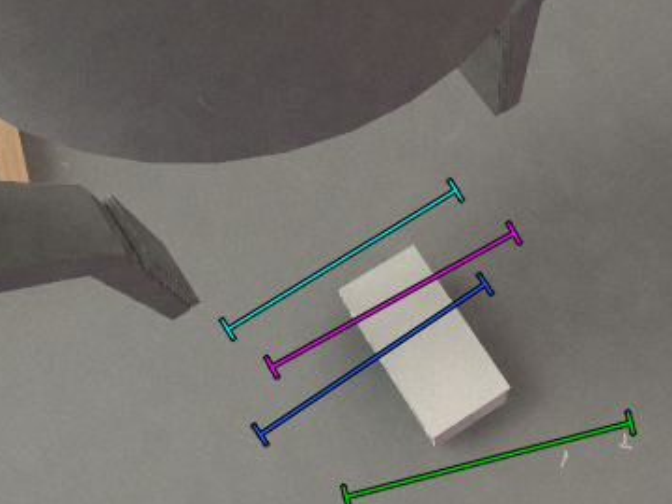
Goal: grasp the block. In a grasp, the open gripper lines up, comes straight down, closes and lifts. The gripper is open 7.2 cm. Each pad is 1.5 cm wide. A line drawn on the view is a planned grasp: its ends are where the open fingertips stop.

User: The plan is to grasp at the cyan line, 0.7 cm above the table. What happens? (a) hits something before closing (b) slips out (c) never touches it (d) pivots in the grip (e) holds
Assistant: c
